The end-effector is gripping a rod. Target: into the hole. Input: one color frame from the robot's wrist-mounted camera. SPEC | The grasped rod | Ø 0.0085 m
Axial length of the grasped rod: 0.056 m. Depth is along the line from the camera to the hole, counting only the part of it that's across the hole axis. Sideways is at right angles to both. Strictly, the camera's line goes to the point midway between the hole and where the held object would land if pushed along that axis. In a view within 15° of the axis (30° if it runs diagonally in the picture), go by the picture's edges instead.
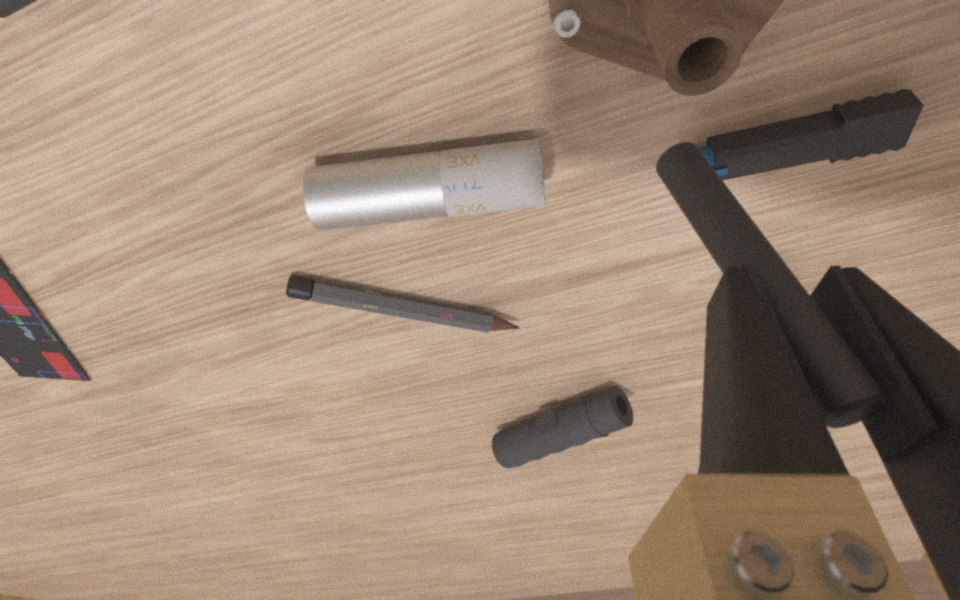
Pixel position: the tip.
[675, 158]
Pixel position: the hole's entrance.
[703, 62]
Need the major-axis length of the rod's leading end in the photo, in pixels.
39 px
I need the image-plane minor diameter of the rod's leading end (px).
24 px
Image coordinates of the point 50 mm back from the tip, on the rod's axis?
[830, 378]
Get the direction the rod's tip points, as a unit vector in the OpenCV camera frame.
[-0.22, -0.77, 0.60]
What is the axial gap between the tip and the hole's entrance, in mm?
7.3 mm
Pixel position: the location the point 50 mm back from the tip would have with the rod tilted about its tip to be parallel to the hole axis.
[760, 390]
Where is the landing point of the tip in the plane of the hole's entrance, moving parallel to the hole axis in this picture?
[666, 134]
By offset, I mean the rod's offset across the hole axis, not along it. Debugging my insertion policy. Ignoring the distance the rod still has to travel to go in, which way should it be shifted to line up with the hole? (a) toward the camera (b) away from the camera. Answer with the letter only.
a
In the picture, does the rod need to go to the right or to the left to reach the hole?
It needs to go to the right.
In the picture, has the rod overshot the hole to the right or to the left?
It has overshot to the left.
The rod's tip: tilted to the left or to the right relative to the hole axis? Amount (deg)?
left, 10°
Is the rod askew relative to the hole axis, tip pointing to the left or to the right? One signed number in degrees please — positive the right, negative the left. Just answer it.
-10
